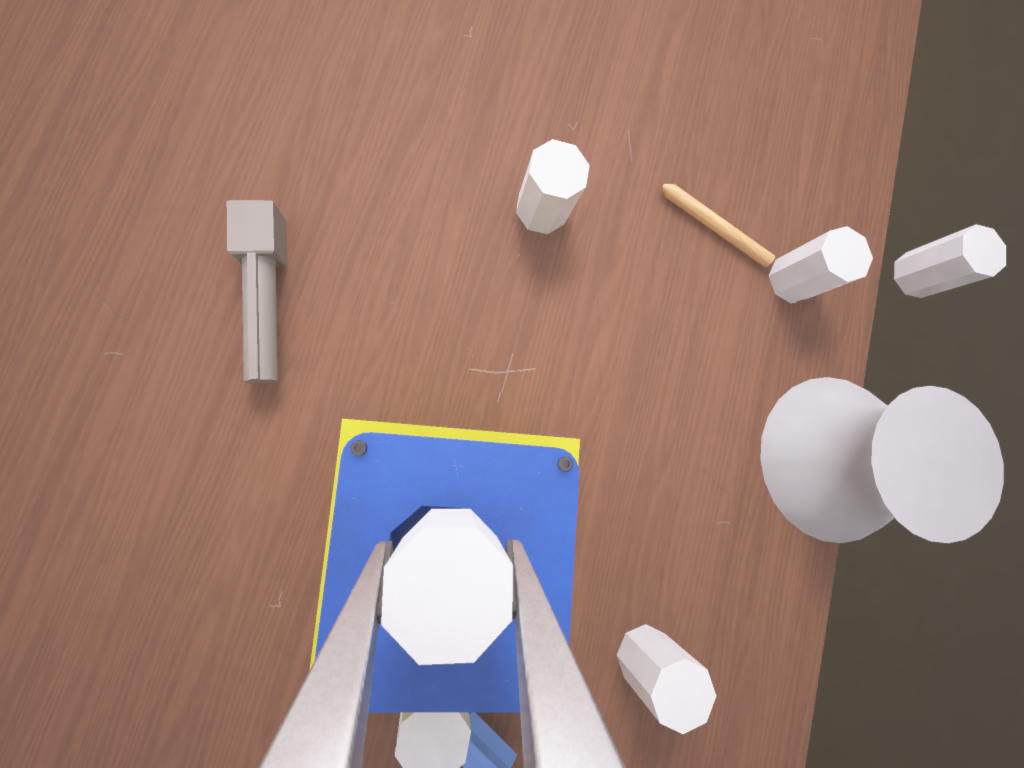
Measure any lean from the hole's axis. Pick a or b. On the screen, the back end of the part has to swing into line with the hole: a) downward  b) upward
a
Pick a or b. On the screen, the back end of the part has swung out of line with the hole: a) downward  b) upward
b
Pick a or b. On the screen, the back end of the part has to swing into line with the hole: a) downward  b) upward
a
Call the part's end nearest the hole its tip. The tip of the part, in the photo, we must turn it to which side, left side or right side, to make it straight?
left
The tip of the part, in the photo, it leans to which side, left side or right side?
right
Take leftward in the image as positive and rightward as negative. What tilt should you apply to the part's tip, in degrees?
2°
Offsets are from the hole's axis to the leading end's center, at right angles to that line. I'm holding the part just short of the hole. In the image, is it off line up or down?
up
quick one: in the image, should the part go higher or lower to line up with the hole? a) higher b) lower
b
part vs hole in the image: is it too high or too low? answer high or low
high
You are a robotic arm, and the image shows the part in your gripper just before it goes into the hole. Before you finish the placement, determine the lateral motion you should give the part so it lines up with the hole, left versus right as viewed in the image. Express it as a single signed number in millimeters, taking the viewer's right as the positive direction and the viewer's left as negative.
-4.1 mm
